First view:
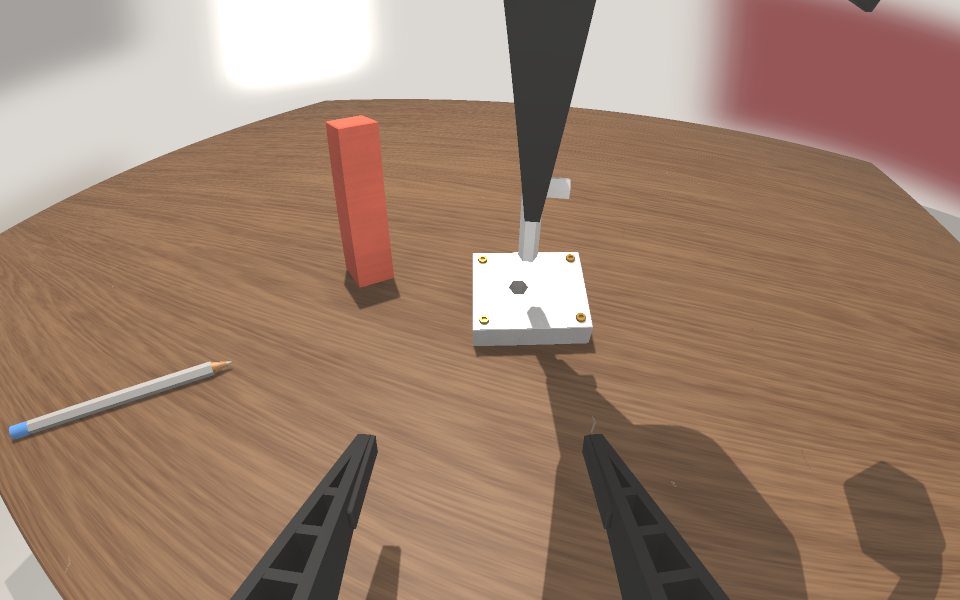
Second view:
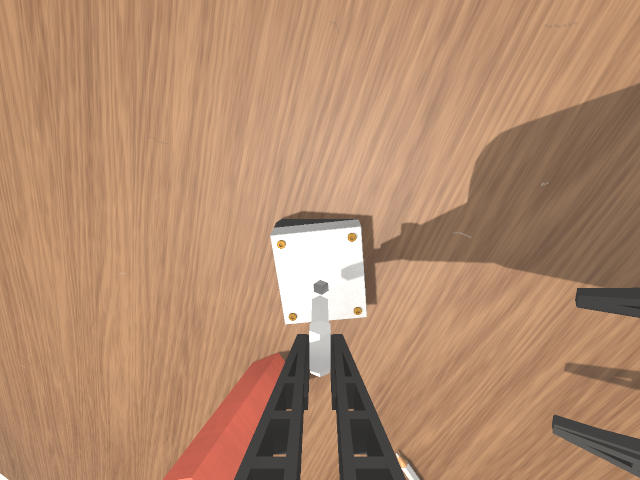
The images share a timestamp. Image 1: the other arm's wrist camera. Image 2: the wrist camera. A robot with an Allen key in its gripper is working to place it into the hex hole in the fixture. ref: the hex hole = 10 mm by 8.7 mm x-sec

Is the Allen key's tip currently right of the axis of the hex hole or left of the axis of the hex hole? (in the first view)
Right
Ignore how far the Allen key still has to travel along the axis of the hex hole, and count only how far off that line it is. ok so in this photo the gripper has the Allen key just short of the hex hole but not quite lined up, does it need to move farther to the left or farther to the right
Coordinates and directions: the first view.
farther to the left
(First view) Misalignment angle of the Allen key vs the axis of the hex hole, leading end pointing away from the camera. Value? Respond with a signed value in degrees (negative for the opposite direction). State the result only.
0
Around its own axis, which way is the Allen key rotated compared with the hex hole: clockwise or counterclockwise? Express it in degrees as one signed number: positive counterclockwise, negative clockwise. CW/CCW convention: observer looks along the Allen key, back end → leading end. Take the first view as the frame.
-6
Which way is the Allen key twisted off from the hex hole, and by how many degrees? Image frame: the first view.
Clockwise, 6°
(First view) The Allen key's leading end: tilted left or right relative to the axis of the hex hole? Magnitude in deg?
0°
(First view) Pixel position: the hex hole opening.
(518, 287)
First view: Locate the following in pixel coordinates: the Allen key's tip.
(527, 256)
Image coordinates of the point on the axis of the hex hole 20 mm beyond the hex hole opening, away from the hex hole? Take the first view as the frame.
(520, 260)
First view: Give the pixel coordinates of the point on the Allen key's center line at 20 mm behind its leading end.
(530, 225)
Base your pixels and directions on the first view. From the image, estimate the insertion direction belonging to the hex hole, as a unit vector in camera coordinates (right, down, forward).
[0.01, 0.62, 0.79]
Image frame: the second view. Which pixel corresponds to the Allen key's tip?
(320, 302)
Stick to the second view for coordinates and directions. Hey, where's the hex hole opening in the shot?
(321, 287)
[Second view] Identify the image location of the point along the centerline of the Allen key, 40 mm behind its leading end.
(320, 355)
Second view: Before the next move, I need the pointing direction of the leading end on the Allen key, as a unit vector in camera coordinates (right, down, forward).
[0.00, -0.34, 0.94]
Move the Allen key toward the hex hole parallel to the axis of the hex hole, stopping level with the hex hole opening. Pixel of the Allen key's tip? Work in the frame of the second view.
(320, 282)
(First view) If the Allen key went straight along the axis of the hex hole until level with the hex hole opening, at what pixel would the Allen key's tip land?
(525, 286)
